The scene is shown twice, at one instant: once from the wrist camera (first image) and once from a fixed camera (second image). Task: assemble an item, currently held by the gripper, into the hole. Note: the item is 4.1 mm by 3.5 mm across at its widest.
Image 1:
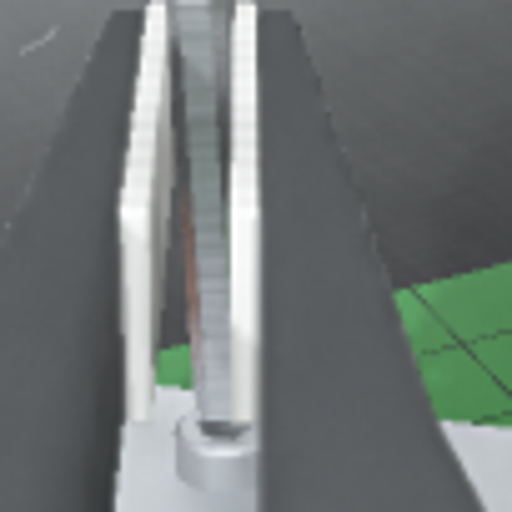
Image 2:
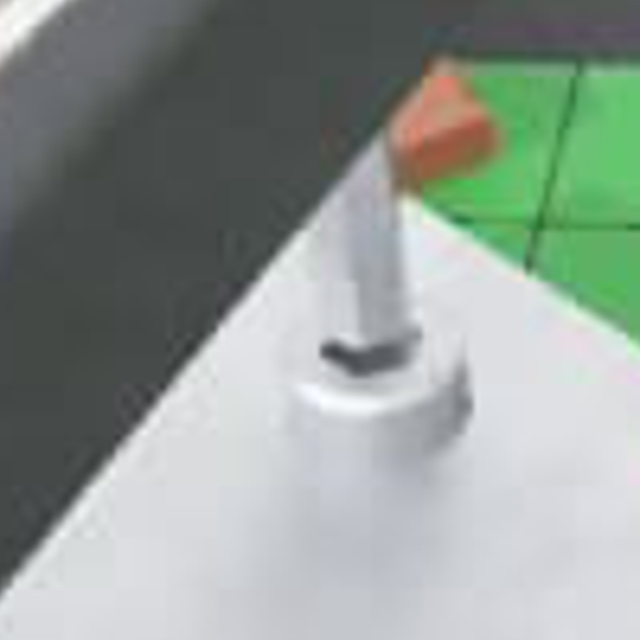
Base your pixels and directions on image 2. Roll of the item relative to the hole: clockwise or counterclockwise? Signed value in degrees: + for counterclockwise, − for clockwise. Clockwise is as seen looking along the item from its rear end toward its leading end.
15
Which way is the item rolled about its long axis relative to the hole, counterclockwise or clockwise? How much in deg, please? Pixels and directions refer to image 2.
15° counterclockwise
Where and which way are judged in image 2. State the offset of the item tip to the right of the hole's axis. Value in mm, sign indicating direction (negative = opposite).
-0.1
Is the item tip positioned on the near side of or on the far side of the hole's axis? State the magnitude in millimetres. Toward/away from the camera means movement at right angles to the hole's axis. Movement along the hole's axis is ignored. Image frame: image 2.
0.0 mm
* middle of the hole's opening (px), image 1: (224, 424)
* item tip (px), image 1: (223, 411)
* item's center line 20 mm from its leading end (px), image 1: (205, 158)
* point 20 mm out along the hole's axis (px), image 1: (219, 174)
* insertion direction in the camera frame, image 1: [0.02, 0.92, 0.39]
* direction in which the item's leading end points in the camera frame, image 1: [0.06, 0.93, 0.37]
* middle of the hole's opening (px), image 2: (372, 343)
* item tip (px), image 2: (366, 322)
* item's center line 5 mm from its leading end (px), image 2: (353, 222)
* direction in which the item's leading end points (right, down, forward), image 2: [0.00, 0.81, 0.58]
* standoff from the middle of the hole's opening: 1.2 mm
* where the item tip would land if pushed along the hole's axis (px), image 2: (368, 344)
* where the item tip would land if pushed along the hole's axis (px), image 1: (223, 425)
